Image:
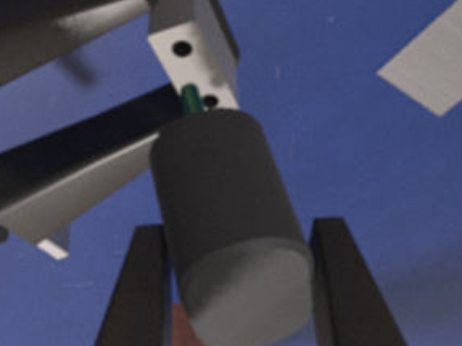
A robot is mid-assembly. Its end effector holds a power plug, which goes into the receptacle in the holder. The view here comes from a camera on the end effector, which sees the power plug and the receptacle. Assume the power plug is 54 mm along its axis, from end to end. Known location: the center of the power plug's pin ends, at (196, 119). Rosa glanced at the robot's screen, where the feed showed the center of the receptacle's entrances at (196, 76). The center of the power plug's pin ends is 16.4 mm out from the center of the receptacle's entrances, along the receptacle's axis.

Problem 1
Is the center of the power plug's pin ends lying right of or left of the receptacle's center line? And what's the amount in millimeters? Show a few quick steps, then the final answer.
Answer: Leading end at (196, 119), receptacle at (196, 76)
Gap along the axis ≈ 16.4 mm
Pushed straight in, it lands at (195, 71)
Its miss has a component of 0.6 px left
Scale that way ≈ 3.87 px/mm
Offset = 0.6 / 3.87 = 0.2 mm
Answer: left, 0.2 mm
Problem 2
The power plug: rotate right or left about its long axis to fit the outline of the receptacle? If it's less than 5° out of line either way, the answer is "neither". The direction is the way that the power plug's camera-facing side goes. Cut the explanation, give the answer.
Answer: left
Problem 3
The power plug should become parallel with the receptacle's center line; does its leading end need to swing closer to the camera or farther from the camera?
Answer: closer
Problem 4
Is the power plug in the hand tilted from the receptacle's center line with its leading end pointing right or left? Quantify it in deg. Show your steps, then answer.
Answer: Leading end at (196, 119)
50 mm back along its center line: (248, 288)
If it were straight, that would be at (201, 303)
The difference has a component of 46.4 px right
At about 5.01 px/mm, that's 46.4 / 5.01 = 9.3 mm
Its rear end leans asin(9.3 / 50) = 11° that way, so its leading end points left
Answer: left, 11°
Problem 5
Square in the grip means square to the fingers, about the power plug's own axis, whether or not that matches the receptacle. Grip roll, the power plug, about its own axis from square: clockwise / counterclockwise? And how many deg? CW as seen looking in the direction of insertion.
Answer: counterclockwise, 9°
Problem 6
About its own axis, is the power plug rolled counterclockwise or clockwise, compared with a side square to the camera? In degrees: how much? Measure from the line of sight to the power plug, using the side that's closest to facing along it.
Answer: clockwise, 1°
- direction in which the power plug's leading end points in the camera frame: [-0.23, -0.80, 0.56]
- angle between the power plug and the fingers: 12°
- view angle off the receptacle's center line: 43°
